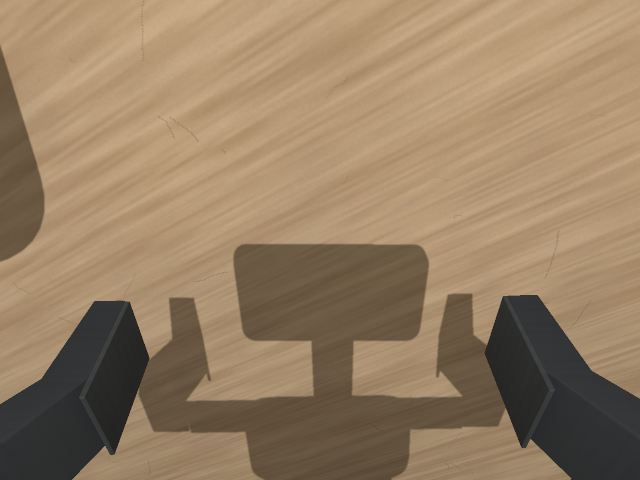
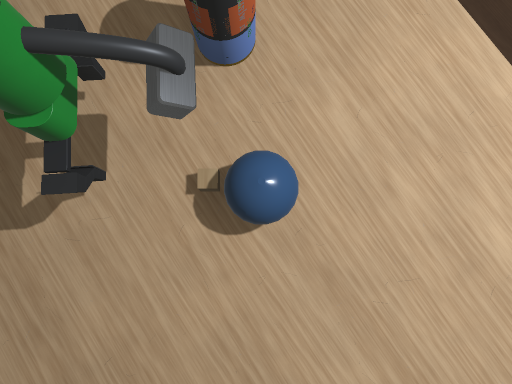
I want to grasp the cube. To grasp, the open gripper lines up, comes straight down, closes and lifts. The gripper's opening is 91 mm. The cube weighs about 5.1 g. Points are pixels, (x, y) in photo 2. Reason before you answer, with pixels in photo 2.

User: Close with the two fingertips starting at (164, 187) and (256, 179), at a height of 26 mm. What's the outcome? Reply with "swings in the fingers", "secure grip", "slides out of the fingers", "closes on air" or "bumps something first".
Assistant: Way in: a finger hits the ball at (258, 179).
Answer: bumps something first
